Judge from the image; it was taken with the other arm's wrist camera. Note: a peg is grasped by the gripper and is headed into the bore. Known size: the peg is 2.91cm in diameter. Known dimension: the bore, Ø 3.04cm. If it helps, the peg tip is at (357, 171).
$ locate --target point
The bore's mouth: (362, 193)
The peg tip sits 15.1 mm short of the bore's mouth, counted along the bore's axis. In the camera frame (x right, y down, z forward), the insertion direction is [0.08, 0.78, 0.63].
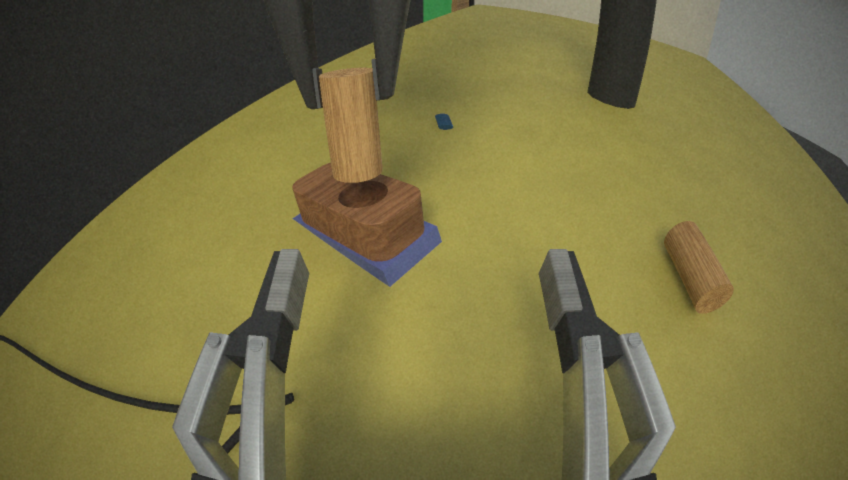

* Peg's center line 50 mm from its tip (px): (348, 86)
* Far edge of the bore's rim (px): (360, 181)
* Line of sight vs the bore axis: 60 degrees
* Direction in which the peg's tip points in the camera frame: [0.03, 0.82, 0.58]
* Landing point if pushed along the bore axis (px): (362, 193)

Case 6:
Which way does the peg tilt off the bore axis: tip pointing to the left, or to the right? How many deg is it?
Left, 4 degrees

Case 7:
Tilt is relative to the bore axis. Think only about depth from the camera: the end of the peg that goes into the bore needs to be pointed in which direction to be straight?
Away from the camera

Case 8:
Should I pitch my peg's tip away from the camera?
Yes.
